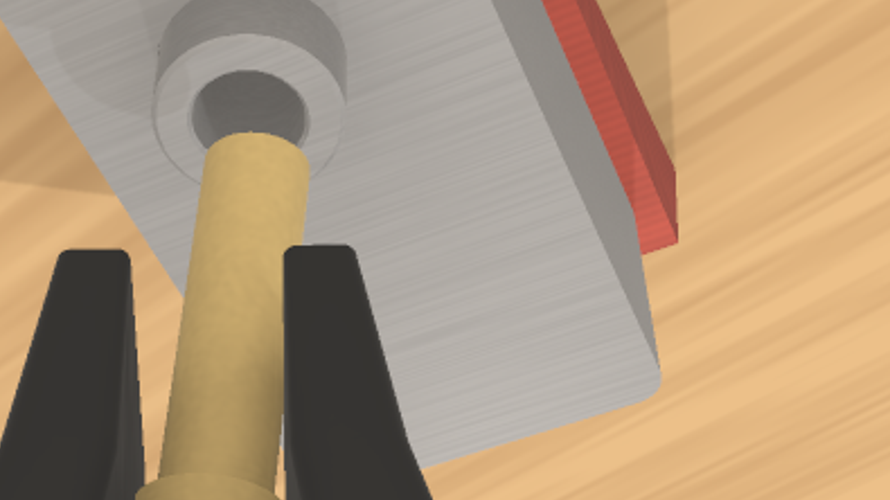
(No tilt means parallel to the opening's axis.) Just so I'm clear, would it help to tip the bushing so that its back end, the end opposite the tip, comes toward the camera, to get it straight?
Yes

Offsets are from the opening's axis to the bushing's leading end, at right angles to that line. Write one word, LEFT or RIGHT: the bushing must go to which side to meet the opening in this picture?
LEFT

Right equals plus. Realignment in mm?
-0.8 mm

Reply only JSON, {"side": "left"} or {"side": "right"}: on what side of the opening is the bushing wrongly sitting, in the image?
{"side": "right"}

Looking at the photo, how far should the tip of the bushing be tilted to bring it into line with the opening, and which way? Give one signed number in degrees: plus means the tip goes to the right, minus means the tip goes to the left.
-3°

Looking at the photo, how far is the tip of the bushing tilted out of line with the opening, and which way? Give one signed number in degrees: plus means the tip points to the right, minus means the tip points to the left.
3°

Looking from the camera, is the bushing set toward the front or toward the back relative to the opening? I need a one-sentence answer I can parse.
It is set toward the front.

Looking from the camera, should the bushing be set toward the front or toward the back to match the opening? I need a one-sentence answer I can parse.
It should be set toward the back.
